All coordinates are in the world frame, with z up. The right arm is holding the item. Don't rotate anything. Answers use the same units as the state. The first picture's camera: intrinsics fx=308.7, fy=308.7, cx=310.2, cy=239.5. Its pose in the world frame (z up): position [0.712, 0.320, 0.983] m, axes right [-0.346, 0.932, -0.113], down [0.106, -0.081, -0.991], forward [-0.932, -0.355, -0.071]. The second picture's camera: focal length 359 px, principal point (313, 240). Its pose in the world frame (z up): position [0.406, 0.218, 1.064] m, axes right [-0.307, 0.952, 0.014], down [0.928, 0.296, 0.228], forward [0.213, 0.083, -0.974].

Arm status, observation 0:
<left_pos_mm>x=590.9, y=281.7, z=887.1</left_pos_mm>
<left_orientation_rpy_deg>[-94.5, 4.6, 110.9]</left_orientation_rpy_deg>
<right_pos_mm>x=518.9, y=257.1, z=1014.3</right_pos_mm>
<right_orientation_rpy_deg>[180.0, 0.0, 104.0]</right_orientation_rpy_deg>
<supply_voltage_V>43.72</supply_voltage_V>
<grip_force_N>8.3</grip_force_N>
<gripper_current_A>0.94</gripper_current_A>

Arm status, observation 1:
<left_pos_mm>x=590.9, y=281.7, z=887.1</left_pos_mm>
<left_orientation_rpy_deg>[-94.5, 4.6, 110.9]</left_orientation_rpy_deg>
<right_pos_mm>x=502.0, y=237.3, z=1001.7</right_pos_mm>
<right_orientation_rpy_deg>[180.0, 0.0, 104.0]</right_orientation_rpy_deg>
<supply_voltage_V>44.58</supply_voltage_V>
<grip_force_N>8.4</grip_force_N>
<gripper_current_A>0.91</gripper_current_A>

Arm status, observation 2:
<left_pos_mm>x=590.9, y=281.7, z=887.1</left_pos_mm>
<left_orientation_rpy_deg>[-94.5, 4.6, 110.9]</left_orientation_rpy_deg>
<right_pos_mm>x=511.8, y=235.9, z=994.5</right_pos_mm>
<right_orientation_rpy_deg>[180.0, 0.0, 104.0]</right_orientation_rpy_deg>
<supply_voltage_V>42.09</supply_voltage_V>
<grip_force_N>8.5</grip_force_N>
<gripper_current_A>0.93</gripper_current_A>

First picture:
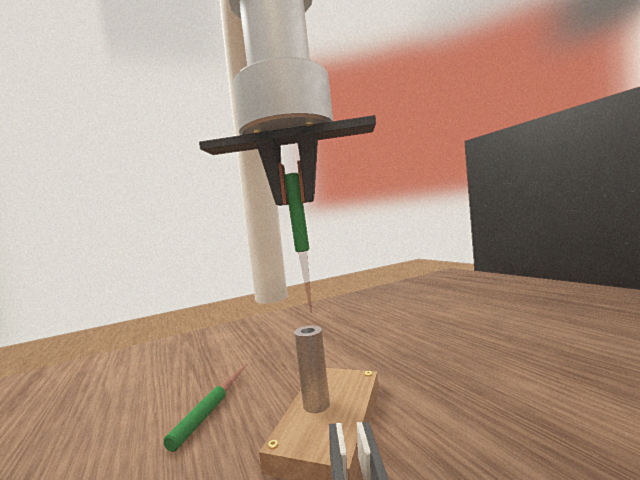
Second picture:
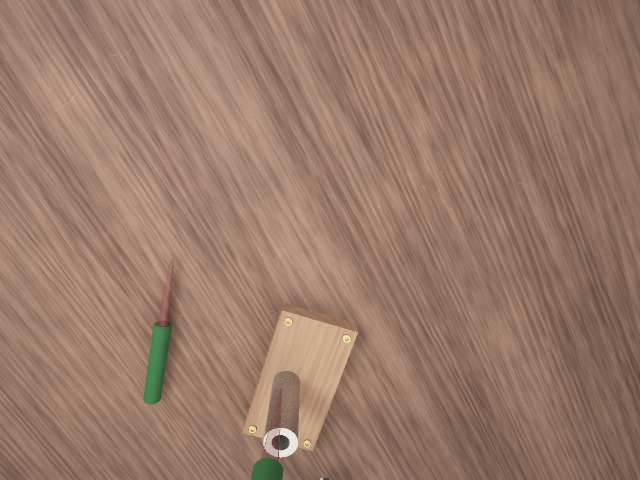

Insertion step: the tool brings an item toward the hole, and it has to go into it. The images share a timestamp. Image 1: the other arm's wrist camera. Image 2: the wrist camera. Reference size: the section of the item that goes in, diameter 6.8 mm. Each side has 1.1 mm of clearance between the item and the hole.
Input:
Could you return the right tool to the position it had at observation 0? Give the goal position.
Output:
x=518.9, y=257.1, z=1014.3

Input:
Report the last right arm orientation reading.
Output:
[180.0, 0.0, 104.0]

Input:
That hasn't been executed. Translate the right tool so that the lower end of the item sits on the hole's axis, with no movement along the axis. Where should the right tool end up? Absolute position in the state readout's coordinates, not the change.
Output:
x=541.5, y=244.4, z=994.5
